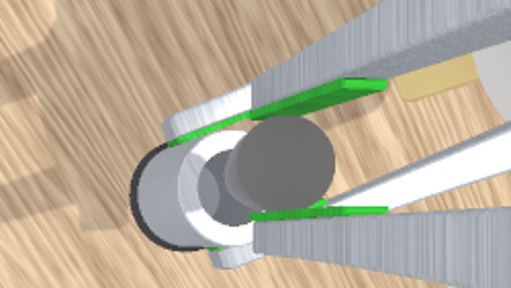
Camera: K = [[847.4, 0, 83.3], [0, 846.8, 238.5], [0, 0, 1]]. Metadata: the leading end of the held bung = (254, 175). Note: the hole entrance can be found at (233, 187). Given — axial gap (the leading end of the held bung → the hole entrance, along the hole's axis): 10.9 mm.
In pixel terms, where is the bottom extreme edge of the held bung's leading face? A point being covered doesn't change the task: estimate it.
(259, 205)

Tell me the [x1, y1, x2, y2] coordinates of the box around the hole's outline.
[197, 149, 269, 226]

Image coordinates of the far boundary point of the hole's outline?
(269, 181)

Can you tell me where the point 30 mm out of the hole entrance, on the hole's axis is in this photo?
(296, 177)

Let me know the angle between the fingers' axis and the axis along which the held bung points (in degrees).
14

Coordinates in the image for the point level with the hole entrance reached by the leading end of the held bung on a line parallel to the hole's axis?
(234, 179)

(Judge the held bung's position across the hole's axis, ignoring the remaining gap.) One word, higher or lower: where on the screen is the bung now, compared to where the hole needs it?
higher

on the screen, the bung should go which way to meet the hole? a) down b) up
a

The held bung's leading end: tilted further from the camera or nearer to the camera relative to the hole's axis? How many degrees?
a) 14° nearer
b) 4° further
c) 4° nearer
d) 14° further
d
